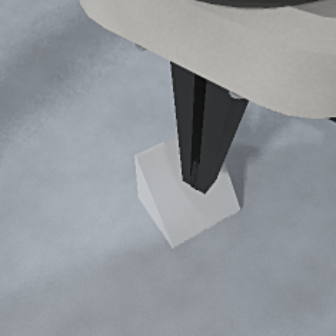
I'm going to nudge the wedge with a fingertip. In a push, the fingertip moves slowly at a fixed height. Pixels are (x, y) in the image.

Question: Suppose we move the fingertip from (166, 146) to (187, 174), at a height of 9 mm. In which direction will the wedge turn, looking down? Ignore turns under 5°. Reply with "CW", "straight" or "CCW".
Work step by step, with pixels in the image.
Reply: In the image, it goes mostly down.
The center of mass is at (184, 184). Projected to the push's height, it's at (183, 189).
The push's line passes right of the center of mass.
Pushing down, right of the center of mass, turns it clockwise.
Answer: CW
